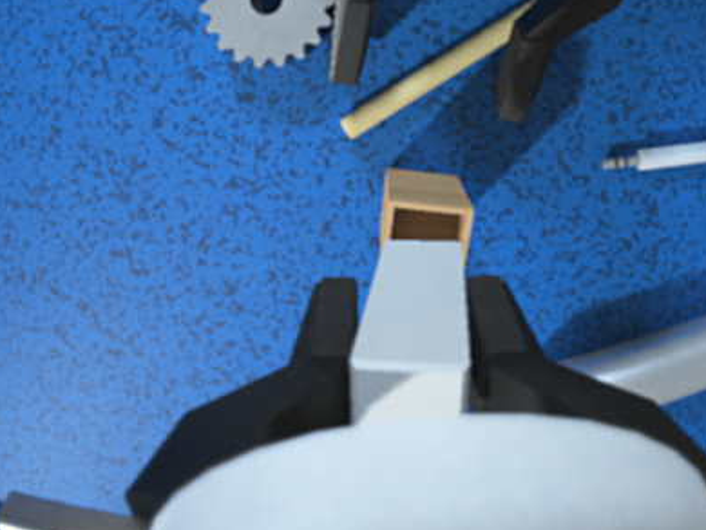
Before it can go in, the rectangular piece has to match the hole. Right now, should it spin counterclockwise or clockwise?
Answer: clockwise
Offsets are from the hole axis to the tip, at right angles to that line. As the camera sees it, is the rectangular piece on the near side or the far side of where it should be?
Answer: the near side
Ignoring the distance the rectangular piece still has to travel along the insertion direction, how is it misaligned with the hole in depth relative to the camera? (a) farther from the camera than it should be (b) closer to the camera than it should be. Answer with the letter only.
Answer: b
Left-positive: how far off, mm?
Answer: 2.4 mm
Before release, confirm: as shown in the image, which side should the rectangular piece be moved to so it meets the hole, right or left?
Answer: Right
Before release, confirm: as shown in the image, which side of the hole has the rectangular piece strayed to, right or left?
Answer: Left
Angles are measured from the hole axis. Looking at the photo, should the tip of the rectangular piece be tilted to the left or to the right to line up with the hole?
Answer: To the left.
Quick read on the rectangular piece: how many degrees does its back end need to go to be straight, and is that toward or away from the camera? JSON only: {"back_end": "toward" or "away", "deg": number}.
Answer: {"back_end": "away", "deg": 2}
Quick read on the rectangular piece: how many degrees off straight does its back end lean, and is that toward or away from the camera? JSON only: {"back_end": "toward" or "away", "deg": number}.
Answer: {"back_end": "toward", "deg": 2}
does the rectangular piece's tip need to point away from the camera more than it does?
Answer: no
